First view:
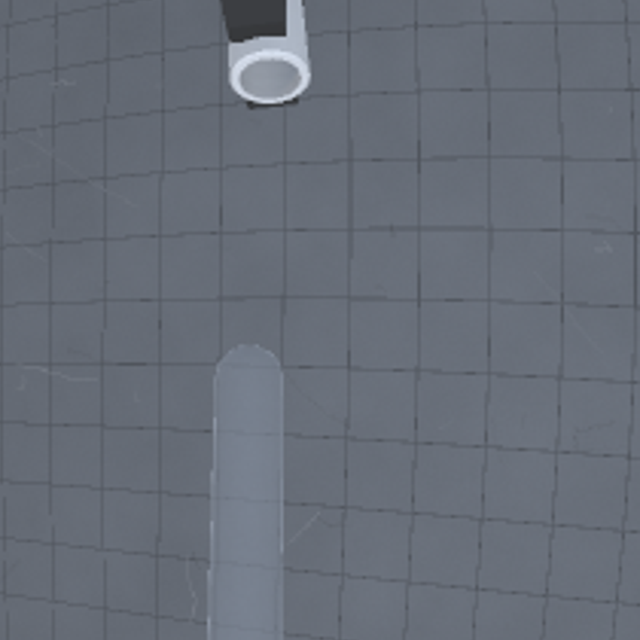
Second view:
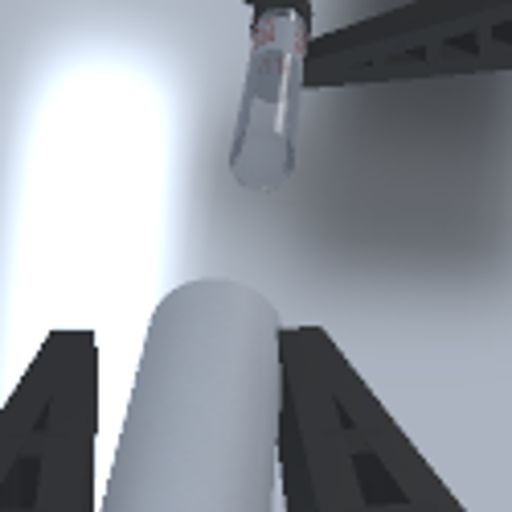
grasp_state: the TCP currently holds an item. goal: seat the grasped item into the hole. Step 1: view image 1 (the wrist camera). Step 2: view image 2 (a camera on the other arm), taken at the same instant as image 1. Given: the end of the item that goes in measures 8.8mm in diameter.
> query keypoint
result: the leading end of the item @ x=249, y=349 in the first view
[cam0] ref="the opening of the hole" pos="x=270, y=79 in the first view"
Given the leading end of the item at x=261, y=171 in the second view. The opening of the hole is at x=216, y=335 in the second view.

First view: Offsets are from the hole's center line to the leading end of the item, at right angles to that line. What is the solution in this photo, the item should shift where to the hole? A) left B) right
B
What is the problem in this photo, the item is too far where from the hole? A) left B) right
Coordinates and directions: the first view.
A
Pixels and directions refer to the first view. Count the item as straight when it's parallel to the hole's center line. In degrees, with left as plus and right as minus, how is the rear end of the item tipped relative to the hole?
+2°
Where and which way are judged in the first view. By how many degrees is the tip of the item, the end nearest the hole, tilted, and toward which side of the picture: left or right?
2° to the right
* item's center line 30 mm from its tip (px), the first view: x=245, y=575
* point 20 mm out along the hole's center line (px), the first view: x=277, y=179
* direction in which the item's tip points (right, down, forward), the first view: [0.04, -0.96, 0.28]
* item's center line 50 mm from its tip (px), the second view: x=277, y=58
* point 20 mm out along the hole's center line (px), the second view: x=232, y=237
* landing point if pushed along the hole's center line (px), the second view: x=234, y=379
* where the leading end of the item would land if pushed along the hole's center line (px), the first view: x=238, y=75
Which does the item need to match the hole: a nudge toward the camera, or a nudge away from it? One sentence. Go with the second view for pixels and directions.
It needs a nudge toward the camera.
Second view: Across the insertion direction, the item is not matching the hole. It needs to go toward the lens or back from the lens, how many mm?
Toward the lens, 4.6 mm.
